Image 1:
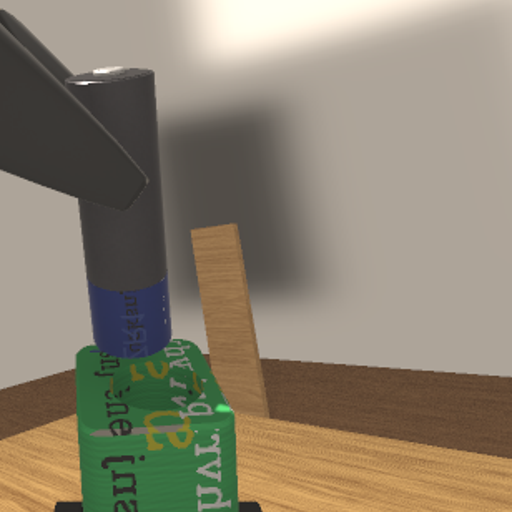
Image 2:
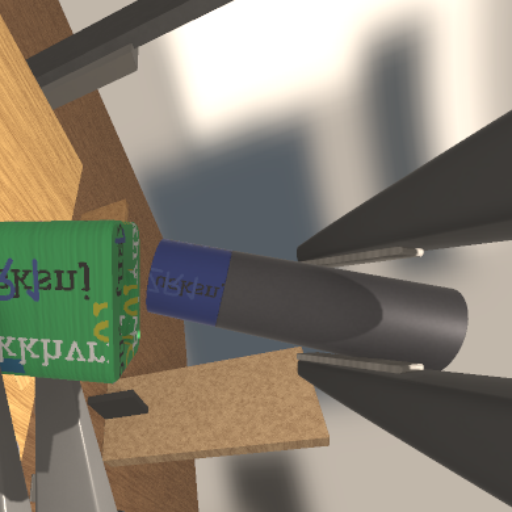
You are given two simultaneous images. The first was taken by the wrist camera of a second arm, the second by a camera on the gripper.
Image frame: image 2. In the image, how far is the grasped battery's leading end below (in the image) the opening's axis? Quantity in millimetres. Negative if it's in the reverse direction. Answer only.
-9.4
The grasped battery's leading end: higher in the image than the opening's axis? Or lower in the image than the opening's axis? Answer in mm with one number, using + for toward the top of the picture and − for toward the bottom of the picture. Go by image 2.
9.4
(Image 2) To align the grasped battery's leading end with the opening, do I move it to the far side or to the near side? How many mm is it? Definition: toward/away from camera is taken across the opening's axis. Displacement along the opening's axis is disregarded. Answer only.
5.8 mm to the far side
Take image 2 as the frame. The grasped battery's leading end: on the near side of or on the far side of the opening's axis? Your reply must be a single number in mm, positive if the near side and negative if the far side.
5.8
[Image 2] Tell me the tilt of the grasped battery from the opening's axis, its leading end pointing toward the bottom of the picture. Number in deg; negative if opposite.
-10
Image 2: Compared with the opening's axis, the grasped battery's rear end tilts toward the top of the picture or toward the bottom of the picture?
Down
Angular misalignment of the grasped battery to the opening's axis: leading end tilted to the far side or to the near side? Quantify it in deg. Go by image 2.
1° to the far side
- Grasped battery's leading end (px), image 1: (132, 335)
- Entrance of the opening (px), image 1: (155, 384)
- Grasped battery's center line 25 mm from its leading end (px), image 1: (124, 249)
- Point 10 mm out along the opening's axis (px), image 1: (153, 345)
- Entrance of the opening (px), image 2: (129, 307)
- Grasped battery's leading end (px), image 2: (155, 275)
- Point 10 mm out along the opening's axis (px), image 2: (162, 308)
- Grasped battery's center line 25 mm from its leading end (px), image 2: (246, 293)
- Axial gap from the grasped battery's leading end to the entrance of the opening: 8.5 mm
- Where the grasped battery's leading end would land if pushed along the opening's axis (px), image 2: (126, 275)
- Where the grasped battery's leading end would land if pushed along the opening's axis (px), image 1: (134, 365)
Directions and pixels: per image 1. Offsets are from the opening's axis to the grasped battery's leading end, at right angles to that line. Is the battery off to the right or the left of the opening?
It's off to the left.
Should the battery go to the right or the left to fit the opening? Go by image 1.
It should go to the right.
